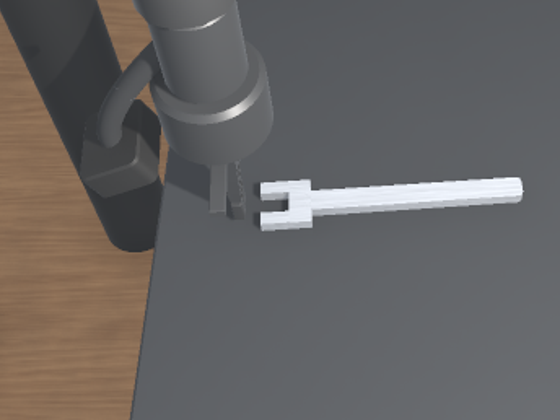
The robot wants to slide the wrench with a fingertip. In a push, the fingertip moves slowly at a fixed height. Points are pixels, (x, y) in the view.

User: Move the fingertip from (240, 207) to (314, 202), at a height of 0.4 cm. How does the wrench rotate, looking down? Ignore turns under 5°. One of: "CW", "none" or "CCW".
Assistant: none
